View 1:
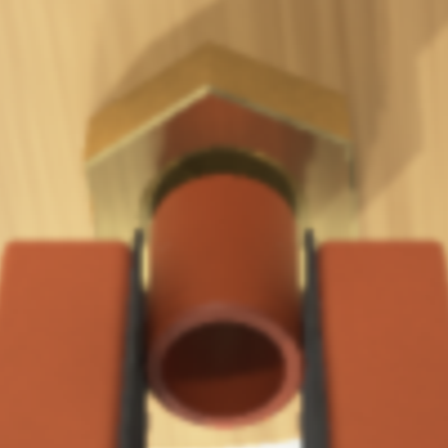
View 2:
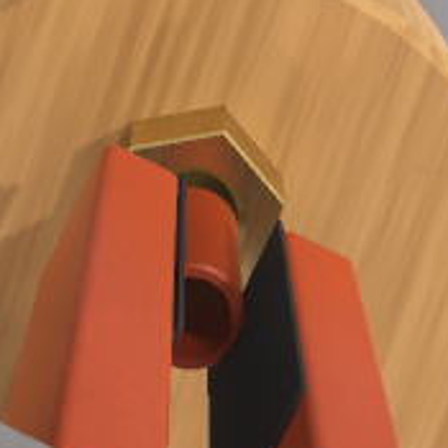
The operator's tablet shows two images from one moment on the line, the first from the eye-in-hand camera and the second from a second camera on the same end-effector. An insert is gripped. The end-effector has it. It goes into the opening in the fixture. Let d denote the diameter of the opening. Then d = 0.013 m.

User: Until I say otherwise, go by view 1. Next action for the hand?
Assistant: It's lined up and straight, so slide it straight in.
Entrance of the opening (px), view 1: (224, 219)
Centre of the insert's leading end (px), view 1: (223, 237)
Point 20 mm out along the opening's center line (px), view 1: (222, 364)
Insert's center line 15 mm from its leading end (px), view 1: (223, 346)
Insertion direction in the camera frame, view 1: [0.01, -0.65, 0.76]
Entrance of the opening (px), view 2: (191, 221)
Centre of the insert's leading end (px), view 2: (191, 234)
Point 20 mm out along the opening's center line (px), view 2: (191, 313)
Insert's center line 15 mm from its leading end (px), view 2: (190, 302)
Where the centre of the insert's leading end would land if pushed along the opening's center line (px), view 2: (191, 222)
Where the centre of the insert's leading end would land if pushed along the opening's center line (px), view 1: (224, 218)
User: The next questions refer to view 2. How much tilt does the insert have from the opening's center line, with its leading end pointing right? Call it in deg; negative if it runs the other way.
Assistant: 0.3
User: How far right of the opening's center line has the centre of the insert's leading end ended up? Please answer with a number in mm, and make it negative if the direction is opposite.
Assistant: 0.0
